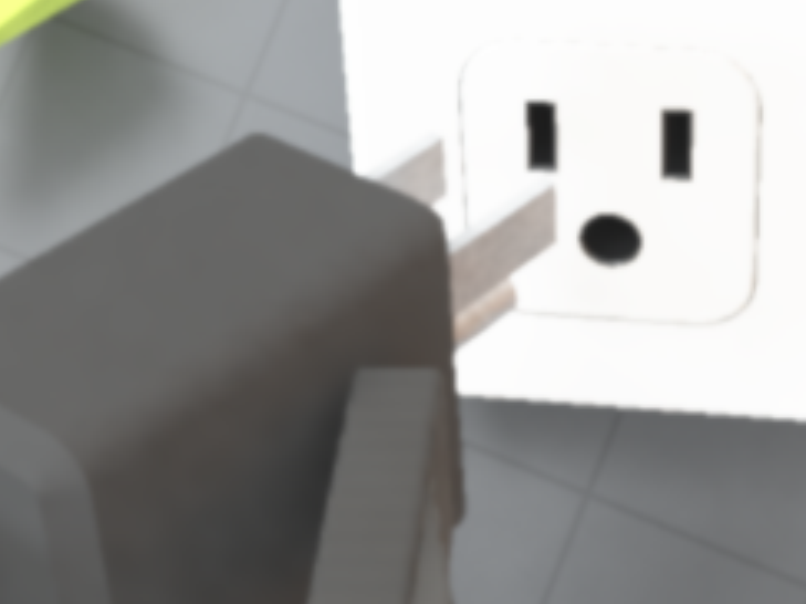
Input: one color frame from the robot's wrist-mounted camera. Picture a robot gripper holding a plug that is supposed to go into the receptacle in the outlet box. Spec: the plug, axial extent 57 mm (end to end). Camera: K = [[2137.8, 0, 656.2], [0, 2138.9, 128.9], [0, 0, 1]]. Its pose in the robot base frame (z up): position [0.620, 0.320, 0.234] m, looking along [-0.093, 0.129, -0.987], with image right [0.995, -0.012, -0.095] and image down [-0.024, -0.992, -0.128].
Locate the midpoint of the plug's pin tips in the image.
(499, 232)
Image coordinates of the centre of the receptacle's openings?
(609, 188)
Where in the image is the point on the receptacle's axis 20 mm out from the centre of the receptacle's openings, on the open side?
(577, 309)
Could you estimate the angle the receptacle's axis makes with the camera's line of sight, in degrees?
33
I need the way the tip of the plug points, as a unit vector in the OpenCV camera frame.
[0.60, -0.41, 0.69]
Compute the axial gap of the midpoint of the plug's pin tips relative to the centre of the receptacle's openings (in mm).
11.9
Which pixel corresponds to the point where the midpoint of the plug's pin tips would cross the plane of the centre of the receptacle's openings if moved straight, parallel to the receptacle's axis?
(522, 164)
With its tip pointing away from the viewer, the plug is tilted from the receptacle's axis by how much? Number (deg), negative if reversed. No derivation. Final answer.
-9
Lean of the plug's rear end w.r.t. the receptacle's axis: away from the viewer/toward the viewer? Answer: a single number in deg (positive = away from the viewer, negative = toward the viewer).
+9
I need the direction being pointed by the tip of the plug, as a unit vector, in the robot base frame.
[0.54, 0.49, -0.68]
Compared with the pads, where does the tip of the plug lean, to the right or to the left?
Right
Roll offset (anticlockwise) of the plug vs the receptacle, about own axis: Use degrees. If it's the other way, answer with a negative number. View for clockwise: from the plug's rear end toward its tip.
0
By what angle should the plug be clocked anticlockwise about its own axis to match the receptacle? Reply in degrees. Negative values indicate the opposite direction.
0
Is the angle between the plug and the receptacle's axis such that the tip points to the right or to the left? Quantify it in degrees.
28° right
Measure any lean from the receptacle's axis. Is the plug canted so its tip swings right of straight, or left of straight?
Right
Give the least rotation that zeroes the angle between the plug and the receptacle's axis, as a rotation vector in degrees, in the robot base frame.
[1, 24, 18]
